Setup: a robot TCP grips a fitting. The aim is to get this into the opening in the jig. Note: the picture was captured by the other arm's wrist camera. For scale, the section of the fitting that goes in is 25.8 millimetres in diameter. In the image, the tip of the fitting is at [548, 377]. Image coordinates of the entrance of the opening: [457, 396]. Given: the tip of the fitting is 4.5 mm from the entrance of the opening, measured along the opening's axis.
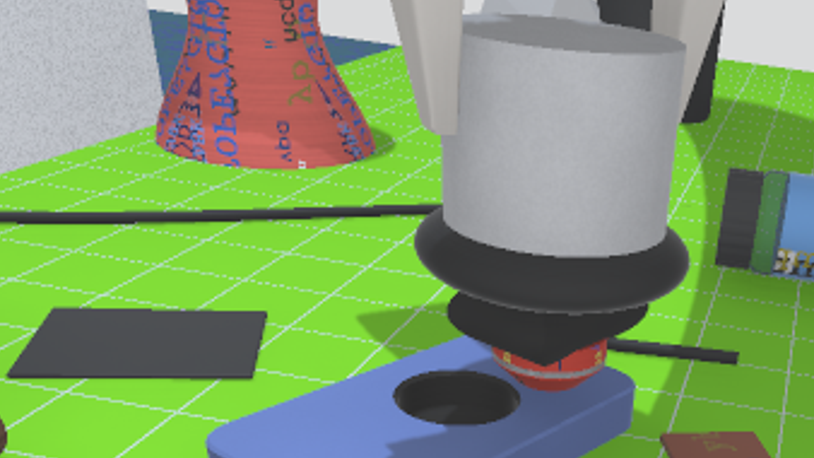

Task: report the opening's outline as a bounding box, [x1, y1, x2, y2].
[397, 371, 516, 423]
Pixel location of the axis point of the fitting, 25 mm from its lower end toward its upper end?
[553, 268]
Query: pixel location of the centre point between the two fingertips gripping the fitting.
[558, 128]
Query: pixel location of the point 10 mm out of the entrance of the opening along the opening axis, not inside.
[457, 354]
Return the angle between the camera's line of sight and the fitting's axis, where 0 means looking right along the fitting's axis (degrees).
66°
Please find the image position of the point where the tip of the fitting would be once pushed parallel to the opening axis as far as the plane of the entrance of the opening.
[547, 395]
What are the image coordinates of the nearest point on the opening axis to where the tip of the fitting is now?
[457, 378]
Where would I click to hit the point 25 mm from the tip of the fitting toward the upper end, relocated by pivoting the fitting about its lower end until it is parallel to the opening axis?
[553, 268]
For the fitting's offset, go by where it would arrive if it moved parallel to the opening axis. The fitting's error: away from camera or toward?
Away from the camera.
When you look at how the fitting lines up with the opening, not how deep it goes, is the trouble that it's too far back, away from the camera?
Yes
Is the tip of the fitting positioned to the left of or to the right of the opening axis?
Right
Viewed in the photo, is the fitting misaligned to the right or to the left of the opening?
Right
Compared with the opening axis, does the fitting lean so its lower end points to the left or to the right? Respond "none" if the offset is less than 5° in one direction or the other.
none
